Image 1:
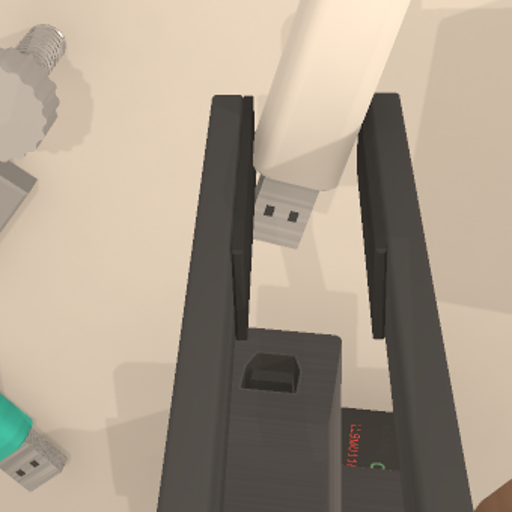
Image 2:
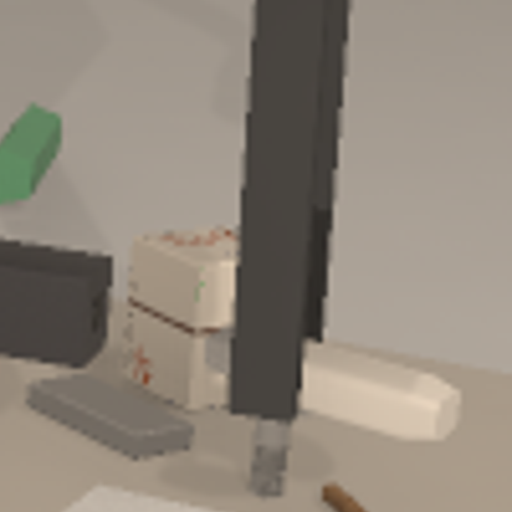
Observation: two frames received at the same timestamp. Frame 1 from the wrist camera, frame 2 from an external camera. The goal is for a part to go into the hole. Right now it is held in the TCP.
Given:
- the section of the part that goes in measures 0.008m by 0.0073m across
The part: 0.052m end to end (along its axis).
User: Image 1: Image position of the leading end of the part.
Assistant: (270, 228)
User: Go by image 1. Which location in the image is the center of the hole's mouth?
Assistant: (272, 372)
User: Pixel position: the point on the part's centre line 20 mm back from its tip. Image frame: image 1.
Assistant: (310, 118)
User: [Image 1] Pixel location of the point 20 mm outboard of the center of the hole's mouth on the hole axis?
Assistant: (268, 268)
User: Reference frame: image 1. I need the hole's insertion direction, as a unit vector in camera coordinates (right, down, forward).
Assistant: [0.02, 0.89, 0.45]
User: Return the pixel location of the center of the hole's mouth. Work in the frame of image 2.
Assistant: (97, 312)
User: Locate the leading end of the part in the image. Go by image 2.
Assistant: (214, 348)
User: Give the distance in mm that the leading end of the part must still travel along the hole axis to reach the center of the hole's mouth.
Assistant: 25 mm
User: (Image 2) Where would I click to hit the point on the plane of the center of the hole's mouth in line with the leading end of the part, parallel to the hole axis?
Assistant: (96, 328)
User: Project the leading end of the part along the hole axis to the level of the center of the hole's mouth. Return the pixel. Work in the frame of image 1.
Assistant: (274, 356)
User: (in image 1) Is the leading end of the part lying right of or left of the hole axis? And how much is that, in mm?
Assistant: 0 mm
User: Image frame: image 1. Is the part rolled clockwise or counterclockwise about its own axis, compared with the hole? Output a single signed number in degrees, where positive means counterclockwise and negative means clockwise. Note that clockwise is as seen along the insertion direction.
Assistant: +8.3
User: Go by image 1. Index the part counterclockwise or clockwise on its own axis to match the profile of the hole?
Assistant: Clockwise
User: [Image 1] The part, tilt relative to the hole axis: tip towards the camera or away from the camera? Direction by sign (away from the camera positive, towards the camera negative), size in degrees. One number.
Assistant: +2.4
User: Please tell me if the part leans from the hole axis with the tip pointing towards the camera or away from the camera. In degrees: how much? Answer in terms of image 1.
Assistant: 2.4 degrees away
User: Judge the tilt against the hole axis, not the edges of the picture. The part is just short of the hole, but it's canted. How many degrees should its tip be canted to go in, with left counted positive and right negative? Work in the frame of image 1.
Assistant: -17.6°
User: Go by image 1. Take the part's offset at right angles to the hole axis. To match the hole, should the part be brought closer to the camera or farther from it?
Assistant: Closer
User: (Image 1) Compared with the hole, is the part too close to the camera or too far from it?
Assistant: Too far
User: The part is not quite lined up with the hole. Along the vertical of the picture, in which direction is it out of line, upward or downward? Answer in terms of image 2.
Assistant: Downward
